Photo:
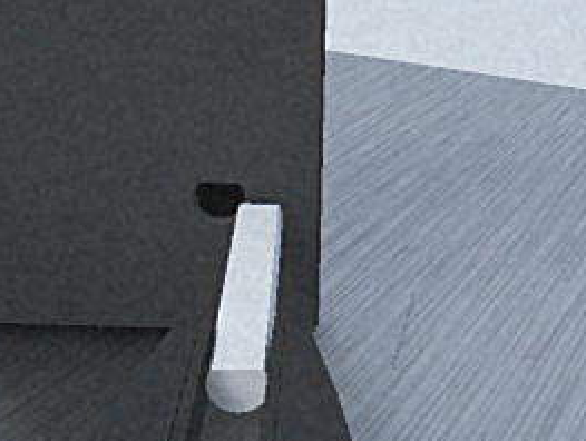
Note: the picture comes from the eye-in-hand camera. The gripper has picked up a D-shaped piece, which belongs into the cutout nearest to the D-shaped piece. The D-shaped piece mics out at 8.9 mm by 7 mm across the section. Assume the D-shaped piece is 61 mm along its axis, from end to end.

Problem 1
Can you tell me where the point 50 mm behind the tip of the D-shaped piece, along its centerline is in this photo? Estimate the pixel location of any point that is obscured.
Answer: [242, 345]

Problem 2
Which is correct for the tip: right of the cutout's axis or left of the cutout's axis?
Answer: right

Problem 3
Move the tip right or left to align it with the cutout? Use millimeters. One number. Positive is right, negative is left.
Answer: -8.6

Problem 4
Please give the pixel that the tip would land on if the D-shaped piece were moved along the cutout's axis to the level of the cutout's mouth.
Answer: [261, 208]

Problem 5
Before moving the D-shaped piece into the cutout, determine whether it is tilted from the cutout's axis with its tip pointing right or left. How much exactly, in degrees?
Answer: left, 1°

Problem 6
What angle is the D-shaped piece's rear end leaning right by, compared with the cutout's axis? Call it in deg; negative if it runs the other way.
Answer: +1

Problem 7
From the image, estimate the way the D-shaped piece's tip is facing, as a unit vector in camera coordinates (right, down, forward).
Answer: [0.01, -0.32, 0.95]

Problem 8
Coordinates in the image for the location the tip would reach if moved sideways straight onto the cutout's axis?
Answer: [217, 206]

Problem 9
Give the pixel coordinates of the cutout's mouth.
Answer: [219, 198]
